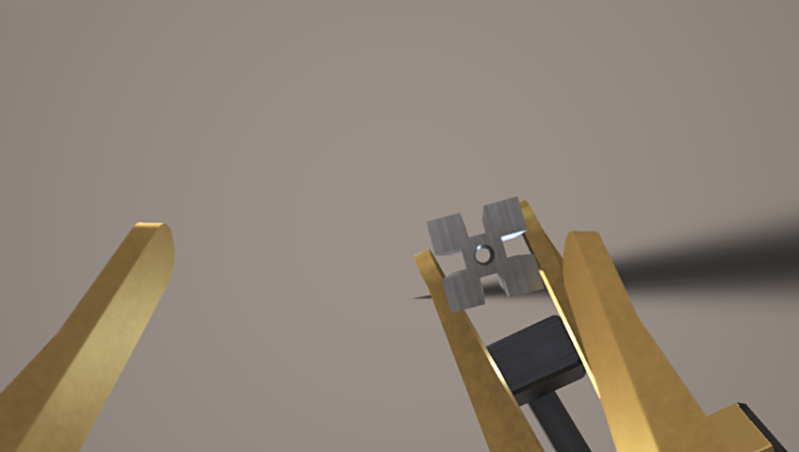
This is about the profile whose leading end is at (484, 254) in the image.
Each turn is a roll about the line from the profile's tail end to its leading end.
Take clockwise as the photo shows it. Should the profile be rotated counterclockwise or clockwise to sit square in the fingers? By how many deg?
Counterclockwise, 12°

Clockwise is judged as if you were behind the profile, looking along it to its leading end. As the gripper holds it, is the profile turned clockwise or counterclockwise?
Counterclockwise

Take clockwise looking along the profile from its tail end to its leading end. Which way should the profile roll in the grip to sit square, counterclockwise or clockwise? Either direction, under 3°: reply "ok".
Clockwise

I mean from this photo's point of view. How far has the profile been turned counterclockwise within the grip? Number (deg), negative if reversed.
-12
